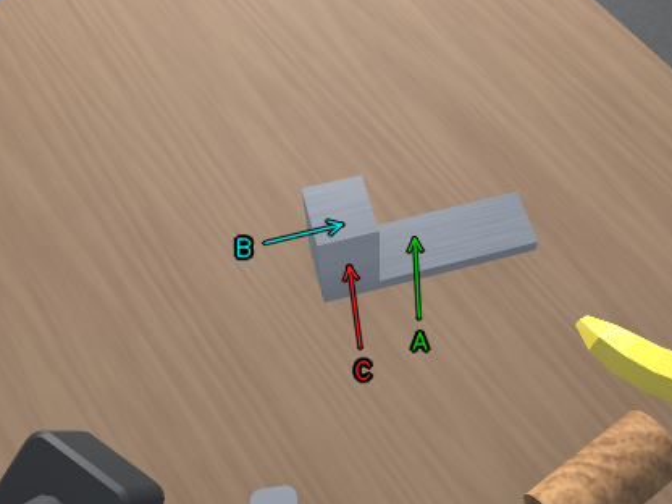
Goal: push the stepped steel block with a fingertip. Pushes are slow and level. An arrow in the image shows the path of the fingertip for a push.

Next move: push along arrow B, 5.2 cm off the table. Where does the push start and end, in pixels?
From [264, 243] to [341, 224]

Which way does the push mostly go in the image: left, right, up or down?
right

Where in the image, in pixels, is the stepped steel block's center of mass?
[376, 240]

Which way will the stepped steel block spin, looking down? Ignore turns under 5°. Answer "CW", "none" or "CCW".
none
